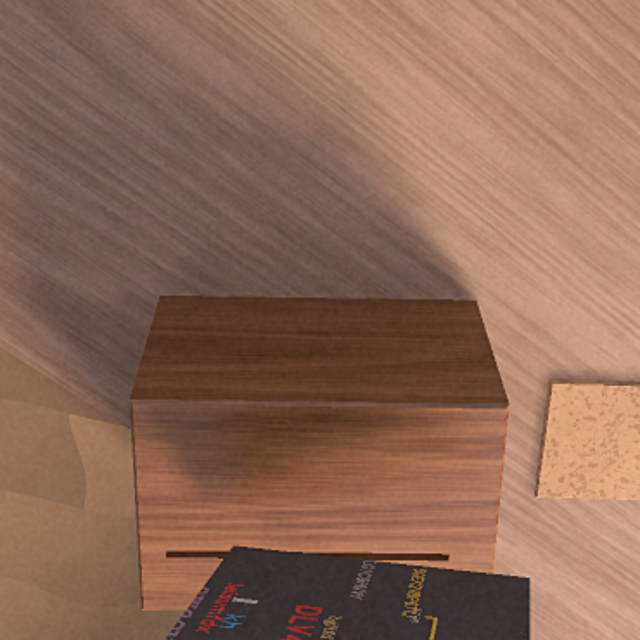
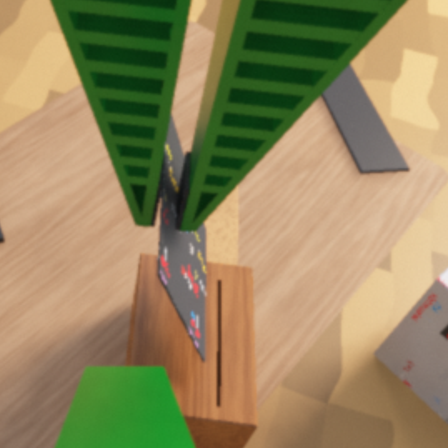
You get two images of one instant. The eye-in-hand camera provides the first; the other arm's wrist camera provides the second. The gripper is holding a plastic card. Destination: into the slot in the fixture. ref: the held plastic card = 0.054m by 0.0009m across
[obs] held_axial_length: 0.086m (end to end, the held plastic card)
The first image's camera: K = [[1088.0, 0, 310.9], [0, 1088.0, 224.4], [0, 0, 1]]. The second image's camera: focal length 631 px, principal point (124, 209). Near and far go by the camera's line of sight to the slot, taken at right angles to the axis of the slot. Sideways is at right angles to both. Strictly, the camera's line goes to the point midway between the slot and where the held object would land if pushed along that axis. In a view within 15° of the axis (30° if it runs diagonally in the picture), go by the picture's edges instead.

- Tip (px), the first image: (378, 563)
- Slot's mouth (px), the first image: (307, 555)
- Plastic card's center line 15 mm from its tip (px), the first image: (365, 597)
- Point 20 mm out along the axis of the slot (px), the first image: (307, 630)
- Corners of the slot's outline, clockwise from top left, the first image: (168, 550), (446, 553), (445, 561), (169, 557)
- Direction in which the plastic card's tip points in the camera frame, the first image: [0.20, -0.08, 0.98]
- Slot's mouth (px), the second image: (219, 338)
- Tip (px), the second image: (204, 293)
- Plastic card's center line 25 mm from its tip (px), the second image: (195, 268)
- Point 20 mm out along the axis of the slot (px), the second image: (229, 313)
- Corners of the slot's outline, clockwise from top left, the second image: (217, 280), (221, 281), (220, 405), (216, 404)
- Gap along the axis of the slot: 11 mm
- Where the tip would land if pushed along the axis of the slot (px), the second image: (200, 308)
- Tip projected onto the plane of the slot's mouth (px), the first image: (374, 523)

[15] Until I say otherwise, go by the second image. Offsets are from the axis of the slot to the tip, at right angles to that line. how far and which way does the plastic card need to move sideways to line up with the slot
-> 11 mm right

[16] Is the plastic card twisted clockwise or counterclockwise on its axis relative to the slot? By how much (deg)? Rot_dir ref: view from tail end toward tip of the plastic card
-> Counterclockwise, 0.9 degrees

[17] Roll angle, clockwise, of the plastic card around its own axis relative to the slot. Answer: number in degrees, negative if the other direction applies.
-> -0.9

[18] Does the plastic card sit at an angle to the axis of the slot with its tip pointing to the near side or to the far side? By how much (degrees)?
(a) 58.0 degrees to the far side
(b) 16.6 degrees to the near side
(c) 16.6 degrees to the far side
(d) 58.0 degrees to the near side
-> c

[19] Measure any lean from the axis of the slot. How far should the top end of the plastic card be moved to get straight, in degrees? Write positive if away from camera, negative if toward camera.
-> +16.6°

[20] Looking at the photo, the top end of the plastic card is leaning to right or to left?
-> left

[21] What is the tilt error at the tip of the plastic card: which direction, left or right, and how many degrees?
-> Right, 12.8°

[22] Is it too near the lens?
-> No

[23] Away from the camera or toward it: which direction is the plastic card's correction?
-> Toward the camera.

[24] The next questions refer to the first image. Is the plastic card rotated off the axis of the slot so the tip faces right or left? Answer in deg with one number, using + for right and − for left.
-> +10.8

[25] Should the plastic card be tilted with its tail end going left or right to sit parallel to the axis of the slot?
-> Right
